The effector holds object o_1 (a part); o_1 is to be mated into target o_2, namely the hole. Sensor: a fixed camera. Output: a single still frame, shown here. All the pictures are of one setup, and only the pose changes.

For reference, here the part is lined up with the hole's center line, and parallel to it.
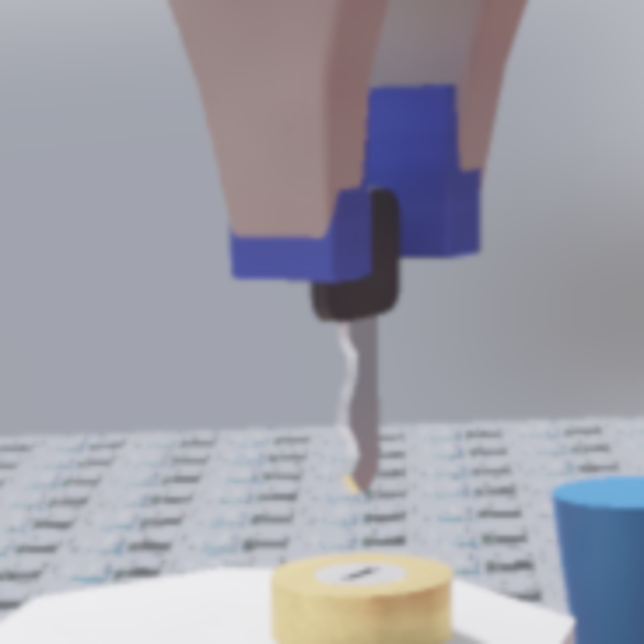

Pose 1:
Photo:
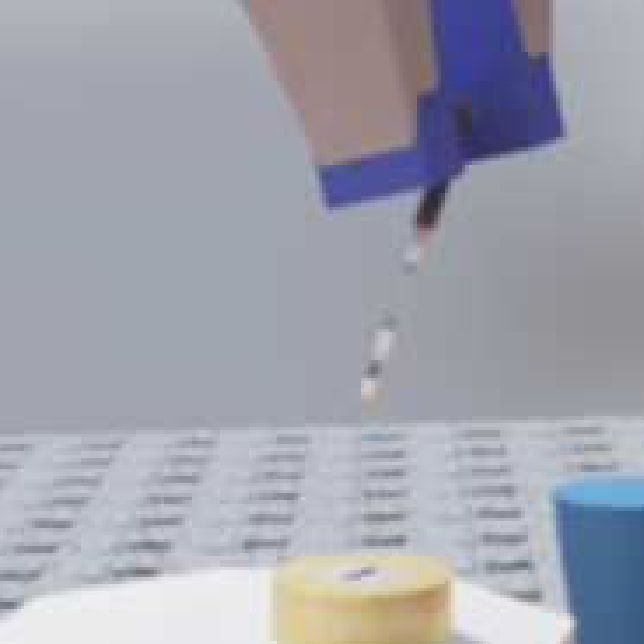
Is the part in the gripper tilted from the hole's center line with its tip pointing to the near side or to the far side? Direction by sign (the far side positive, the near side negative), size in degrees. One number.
1
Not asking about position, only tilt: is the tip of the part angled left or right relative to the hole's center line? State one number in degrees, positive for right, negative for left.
-19
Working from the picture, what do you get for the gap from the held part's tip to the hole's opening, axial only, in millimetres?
27.1 mm

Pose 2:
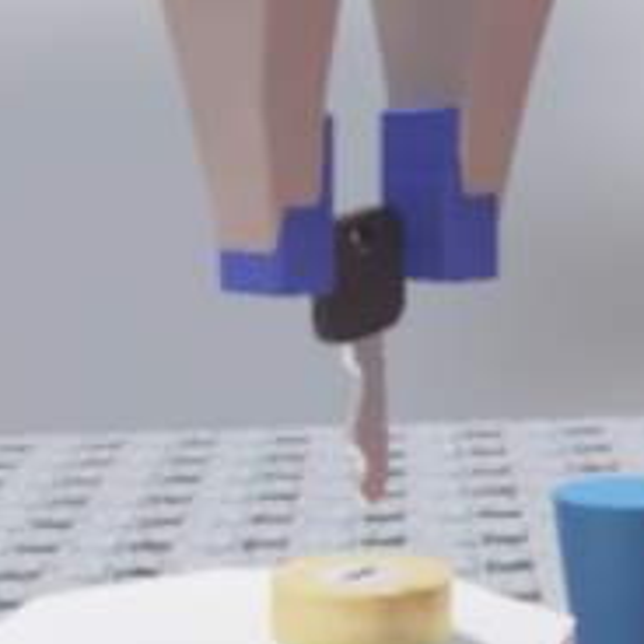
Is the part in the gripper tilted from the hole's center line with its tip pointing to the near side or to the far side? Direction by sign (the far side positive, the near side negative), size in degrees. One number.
6
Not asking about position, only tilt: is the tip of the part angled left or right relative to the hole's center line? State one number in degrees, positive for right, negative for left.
2
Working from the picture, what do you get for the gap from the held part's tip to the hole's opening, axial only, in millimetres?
10.1 mm

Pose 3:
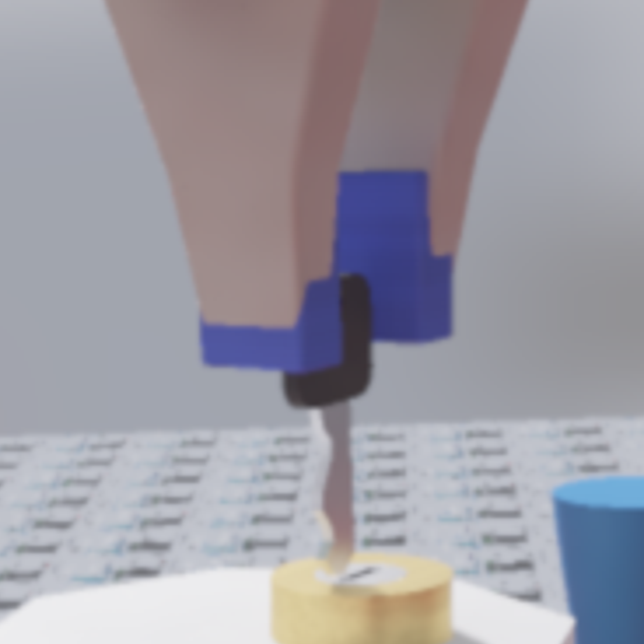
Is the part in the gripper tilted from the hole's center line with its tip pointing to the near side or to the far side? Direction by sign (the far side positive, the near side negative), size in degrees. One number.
0
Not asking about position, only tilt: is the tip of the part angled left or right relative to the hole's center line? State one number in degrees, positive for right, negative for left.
1
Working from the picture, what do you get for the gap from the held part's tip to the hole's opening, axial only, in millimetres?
1.2 mm

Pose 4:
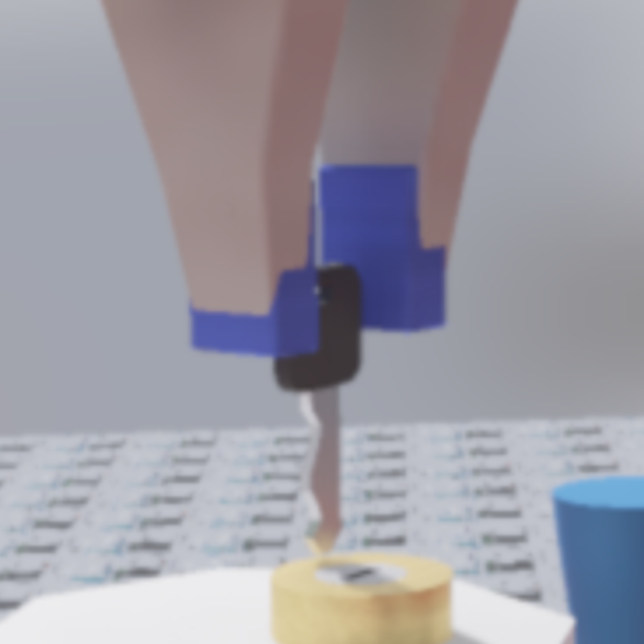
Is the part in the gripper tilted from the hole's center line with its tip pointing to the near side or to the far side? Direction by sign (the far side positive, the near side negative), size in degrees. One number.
0
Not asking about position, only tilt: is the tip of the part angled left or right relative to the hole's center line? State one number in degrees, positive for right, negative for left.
0
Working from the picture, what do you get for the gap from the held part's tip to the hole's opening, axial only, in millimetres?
1.1 mm
